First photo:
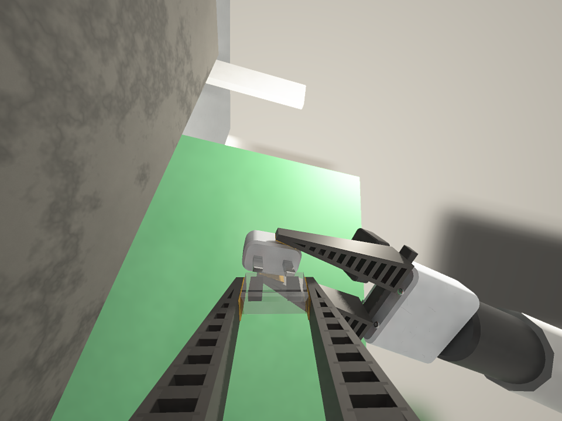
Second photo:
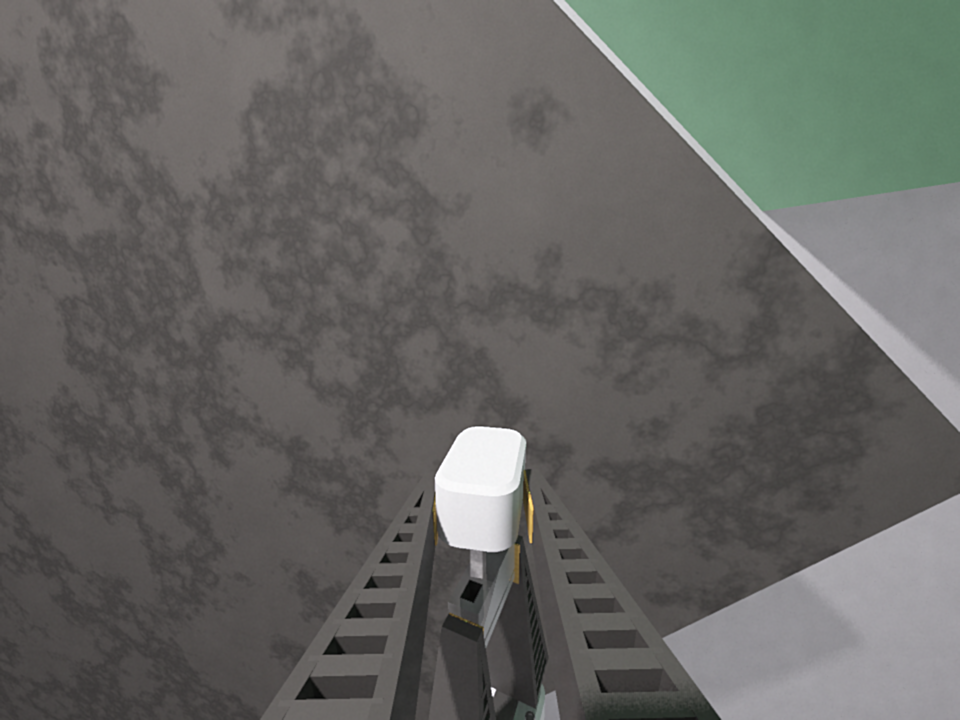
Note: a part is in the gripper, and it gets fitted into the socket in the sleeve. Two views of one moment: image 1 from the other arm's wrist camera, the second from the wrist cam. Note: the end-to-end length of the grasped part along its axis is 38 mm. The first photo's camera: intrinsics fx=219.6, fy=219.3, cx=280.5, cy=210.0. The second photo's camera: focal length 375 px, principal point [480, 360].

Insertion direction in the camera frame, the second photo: [0.03, 0.95, 0.33]
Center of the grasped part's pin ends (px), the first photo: [274, 272]
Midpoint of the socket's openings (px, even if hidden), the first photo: [274, 280]
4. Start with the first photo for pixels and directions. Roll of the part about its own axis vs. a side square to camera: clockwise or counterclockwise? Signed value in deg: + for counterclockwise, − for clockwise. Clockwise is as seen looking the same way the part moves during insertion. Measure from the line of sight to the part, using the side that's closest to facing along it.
21
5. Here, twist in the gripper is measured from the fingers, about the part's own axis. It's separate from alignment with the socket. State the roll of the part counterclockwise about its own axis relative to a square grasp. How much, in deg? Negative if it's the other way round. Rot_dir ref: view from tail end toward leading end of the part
-11
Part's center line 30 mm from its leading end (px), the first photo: [270, 250]
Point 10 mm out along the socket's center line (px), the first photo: [274, 271]
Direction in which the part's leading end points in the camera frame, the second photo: [0.00, 0.97, 0.24]
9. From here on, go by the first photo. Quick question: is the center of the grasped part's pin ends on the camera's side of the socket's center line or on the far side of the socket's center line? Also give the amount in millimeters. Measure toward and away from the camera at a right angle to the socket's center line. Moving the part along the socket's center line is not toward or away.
0 mm
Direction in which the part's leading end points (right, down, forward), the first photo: [0.12, 0.31, -0.95]
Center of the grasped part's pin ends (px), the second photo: [484, 547]
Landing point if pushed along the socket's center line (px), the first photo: [274, 280]
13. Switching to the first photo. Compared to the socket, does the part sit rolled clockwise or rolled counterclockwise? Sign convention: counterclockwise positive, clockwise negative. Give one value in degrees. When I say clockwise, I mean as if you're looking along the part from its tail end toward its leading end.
13
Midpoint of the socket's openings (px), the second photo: [484, 565]
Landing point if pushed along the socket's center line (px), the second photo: [484, 565]
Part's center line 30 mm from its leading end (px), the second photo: [484, 473]
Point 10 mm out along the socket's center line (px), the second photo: [483, 544]
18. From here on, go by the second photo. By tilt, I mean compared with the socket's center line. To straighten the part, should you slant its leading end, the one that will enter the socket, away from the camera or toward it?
away
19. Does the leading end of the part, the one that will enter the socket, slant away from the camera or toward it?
toward
